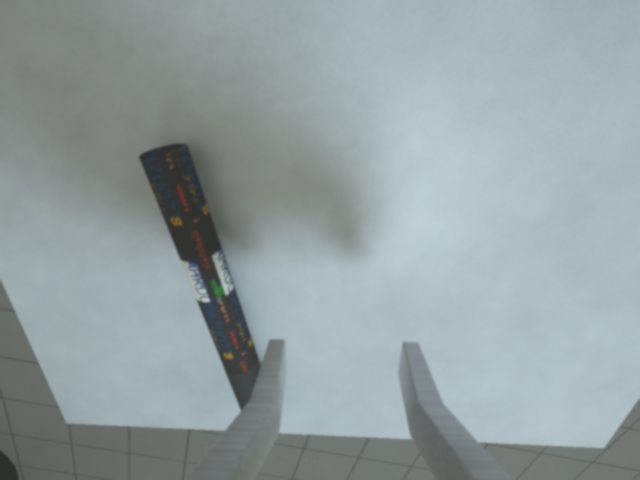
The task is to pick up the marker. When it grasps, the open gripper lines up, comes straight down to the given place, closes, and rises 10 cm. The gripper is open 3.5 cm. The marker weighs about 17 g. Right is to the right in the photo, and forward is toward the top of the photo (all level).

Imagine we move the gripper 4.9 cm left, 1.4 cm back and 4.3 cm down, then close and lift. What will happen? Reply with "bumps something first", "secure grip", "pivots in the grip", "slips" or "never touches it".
secure grip
